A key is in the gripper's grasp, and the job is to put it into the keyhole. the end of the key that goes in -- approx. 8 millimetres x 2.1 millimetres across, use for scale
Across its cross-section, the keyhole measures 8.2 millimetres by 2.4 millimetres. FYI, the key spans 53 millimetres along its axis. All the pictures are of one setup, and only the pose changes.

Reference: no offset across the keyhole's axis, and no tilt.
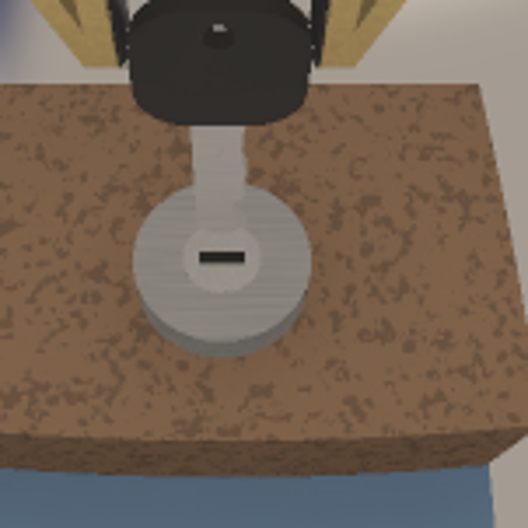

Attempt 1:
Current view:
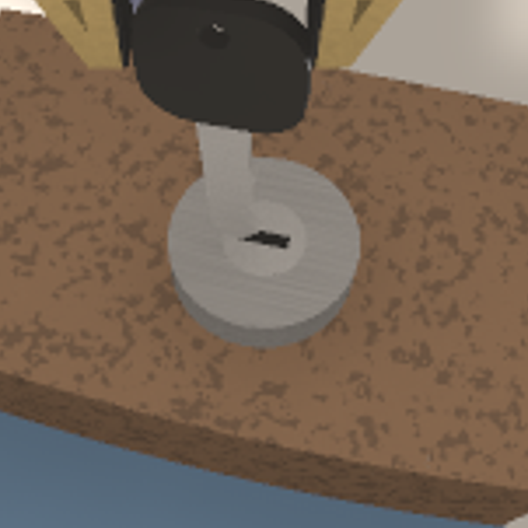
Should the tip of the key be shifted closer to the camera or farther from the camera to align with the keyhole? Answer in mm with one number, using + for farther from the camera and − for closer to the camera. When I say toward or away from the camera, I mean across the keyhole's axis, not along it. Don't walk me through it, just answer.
-1.0
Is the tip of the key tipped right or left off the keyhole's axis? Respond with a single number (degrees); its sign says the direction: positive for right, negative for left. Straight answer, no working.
+3
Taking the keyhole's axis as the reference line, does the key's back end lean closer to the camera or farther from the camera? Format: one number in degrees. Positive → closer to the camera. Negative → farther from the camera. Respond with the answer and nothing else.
0
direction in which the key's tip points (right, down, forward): [0.06, 0.60, 0.79]
